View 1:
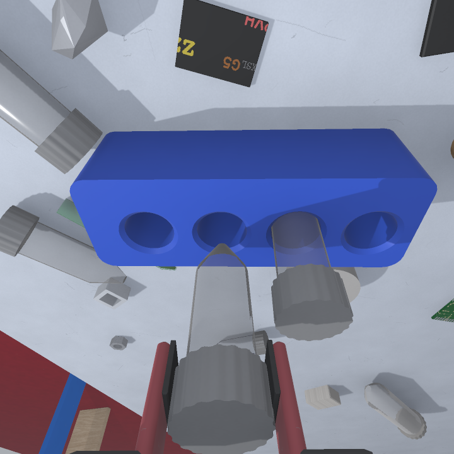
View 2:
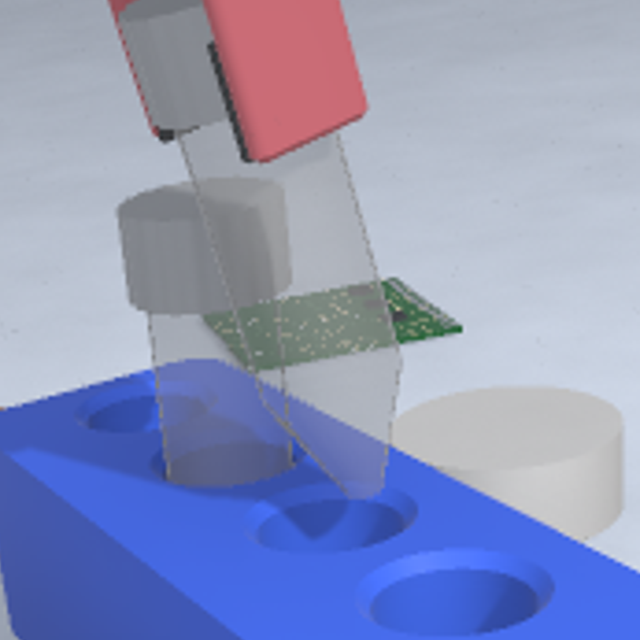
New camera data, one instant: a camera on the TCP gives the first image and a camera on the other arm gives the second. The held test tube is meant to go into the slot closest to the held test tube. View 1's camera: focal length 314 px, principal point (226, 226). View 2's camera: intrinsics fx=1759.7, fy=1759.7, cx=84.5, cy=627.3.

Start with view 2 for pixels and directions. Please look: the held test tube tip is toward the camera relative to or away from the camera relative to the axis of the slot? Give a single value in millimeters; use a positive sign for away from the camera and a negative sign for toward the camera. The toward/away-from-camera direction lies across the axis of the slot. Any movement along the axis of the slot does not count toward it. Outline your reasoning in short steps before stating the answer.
View 2: tip at (365, 491), slot at (329, 516)
View 1: tip at (222, 248), slot at (221, 234)
Let g be the gap along the axis, d the offset away from view 2's camera, and s the offset to the right in view 2
s ≈ 5.6 mm
In view 2 it looks 3.2 mm out along the axis: 0.92 g + 0.4 d = 3.2
In view 1 it looks 0.5 mm across the axis (right is positive): 0.91 d - 0.42 s = 0.5
Solving: g = 2.1 mm, d = 3.1 mm
Answer: 3.1
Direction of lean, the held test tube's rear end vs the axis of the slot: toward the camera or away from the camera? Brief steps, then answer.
If it were straight, the held test tube would be seen about 67° from end-on
It's seen about 64° from end-on
Its rear end leans 67 - 64 = 3° toward the camera, so its tip points away from the camera
Answer: toward
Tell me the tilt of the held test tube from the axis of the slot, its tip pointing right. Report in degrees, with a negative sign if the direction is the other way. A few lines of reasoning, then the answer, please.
Tip at (365, 491)
50 mm back along its center line: (269, 172)
If it were straight, that would be at (339, 152)
The difference has a component of 71.7 px left
At about 7.46 px/mm, that's 71.7 / 7.46 = 9.6 mm
Its rear end leans asin(9.6 / 50) = 11° that way, so its tip points right
Answer: 11
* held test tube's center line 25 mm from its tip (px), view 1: (221, 286)
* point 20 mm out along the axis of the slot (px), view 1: (219, 269)
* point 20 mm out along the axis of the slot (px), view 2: (318, 388)
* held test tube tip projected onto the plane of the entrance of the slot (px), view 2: (366, 504)
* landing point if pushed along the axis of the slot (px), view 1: (222, 244)
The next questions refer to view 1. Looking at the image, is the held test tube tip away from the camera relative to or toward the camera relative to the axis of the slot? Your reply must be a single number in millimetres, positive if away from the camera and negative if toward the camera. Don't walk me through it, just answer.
6.3
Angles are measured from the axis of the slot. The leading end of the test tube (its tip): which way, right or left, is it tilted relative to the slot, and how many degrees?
Left, 2°
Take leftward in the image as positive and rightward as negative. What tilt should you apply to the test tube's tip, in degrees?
-2°
